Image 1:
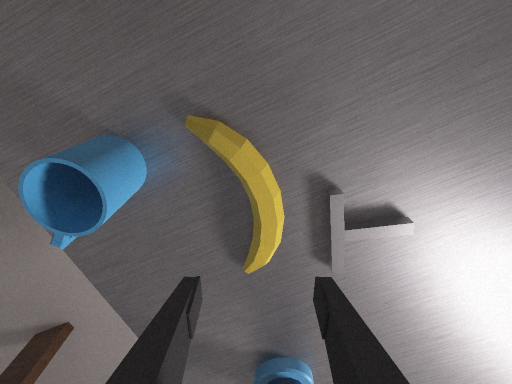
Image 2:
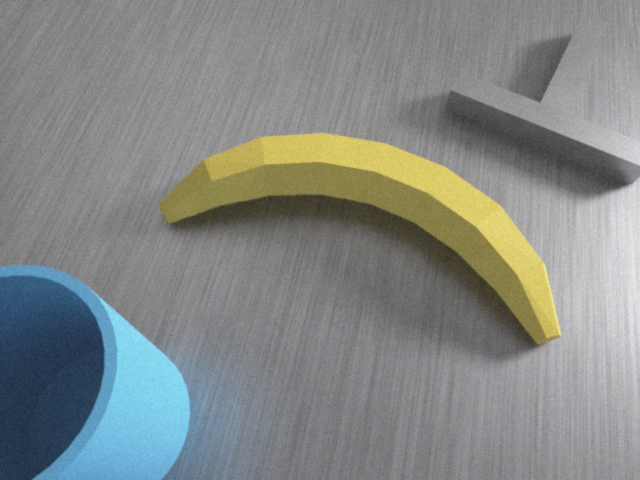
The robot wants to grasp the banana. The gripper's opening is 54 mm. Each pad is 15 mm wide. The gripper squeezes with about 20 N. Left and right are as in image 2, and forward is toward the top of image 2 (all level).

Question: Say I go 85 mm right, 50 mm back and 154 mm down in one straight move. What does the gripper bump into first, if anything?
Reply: Nothing
